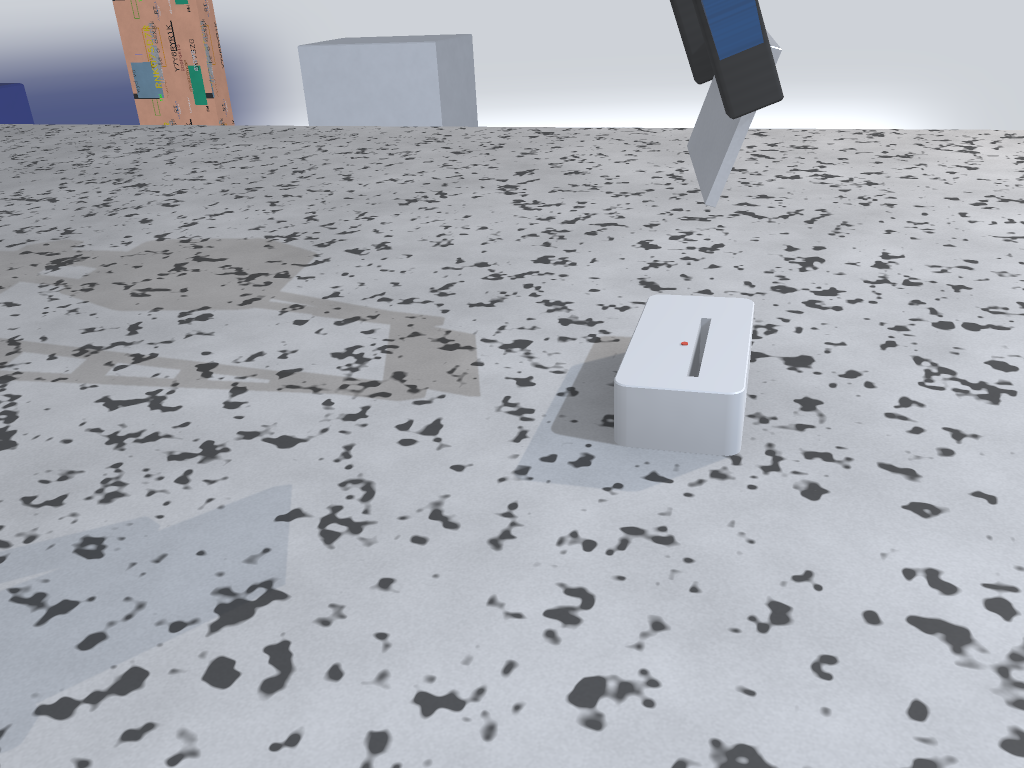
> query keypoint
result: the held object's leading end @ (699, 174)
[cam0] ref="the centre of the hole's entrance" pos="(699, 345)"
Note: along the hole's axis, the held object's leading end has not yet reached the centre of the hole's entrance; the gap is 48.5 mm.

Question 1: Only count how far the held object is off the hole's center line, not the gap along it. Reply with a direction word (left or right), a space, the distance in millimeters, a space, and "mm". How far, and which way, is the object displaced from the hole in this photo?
left 2.0 mm

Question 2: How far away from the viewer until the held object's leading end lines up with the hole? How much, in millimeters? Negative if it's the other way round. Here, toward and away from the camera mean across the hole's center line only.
-0.1

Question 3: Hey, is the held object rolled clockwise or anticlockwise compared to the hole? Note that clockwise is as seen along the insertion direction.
anticlockwise

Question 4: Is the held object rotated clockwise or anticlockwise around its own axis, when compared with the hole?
anticlockwise

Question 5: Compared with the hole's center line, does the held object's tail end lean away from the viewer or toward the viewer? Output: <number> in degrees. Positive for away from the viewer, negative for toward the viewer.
-6

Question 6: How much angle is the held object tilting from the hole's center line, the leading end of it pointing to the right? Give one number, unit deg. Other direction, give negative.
-19

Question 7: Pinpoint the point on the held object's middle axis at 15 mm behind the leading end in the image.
(721, 120)

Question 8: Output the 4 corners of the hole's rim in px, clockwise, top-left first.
(701, 317), (711, 318), (698, 377), (686, 376)

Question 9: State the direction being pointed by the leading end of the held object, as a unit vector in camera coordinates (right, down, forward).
[-0.26, 0.79, 0.55]

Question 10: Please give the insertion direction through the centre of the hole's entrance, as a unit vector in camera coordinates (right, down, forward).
[0.05, 0.90, 0.43]

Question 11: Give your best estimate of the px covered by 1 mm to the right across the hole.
3.6

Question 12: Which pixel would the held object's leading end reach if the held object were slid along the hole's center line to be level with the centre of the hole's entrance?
(692, 344)
